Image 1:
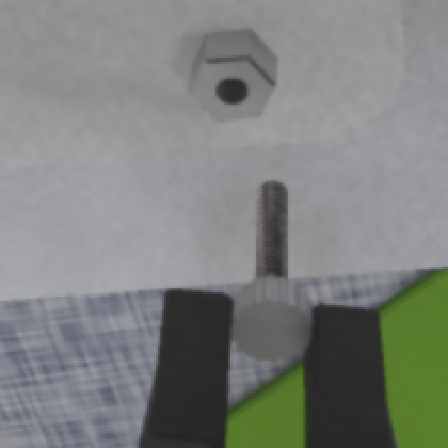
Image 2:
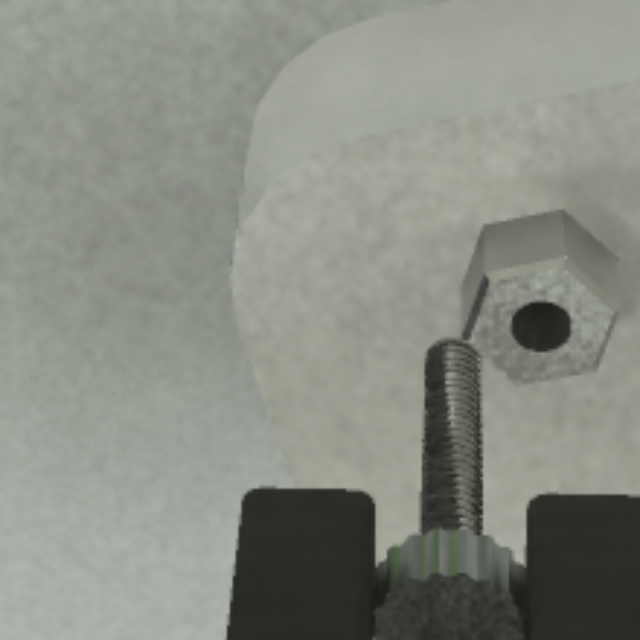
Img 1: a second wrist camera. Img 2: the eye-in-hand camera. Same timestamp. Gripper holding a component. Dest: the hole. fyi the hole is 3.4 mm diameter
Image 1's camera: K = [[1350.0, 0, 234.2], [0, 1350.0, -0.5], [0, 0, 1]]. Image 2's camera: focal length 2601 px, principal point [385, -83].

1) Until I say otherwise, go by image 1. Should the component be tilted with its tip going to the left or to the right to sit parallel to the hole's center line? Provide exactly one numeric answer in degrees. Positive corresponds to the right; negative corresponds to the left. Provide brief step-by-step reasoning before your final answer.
Tip at [272, 191]
10 mm back along its center line: [272, 259]
If it were straight, that would be at [270, 263]
The difference has a component of 1.0 px to the right
At about 10.97 px/mm, that's 1.0 / 10.97 = 0.1 mm
Its back end leans asin(0.1 / 10) = 1° that way, so its tip points to the left
=> 1

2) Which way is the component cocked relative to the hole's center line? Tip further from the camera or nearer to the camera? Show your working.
Tip at [272, 191]
10 mm back along its center line: [272, 259]
If it were straight, that would be at [270, 263]
The difference has a component of 4.1 px nearer to the camera
At about 8.12 px/mm, that's 4.1 / 8.12 = 0.5 mm
Its back end leans asin(0.5 / 10) = 3° that way, so its tip points further from the camera
=> further

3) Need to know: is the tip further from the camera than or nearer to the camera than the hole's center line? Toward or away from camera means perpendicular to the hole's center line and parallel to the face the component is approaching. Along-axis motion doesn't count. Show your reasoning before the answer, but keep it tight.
Image 1: tip at [272, 191], hole at [232, 91]
Image 2: tip at [453, 358], hole at [541, 326]
Let g be the gap along the axis, d the offset away from image 1's camera, and s the offset to the right in image 1
s ≈ 4.5 mm
In image 1 it looks 9.5 mm out along the axis: 0.59 g + 0.8 d - 0.02 s = 9.5
In image 2 it looks 1.4 mm out along the axis: 0.58 g - 0.81 d + 0.01 s = 1.4
Solving: g = 9.4 mm, d = 5.1 mm
=> further

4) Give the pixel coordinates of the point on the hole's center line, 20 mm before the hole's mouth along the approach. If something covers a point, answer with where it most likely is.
[222, 224]

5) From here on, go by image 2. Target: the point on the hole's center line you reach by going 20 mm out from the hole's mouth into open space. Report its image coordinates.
[552, 568]

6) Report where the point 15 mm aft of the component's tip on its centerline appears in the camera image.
[450, 564]

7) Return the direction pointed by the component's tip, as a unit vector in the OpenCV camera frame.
[0.03, -0.49, 0.87]

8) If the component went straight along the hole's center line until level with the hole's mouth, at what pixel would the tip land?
[454, 255]

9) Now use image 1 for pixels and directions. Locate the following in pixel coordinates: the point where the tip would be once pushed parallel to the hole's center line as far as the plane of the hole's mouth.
[274, 132]

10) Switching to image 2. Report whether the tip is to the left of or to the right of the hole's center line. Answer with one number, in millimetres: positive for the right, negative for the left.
-4.7

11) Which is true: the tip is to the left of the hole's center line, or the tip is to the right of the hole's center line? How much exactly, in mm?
left, 4.7 mm
